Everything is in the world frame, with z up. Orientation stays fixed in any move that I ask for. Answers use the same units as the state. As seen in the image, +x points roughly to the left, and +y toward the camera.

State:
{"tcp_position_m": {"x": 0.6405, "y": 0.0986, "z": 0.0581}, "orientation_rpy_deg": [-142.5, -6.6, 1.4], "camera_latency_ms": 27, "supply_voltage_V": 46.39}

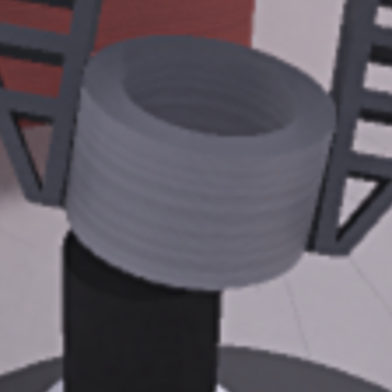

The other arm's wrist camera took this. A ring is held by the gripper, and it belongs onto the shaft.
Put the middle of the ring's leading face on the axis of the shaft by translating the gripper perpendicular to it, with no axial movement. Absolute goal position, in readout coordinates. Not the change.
{"x": 0.6458, "y": 0.0982, "z": 0.0581}
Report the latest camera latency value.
27 ms
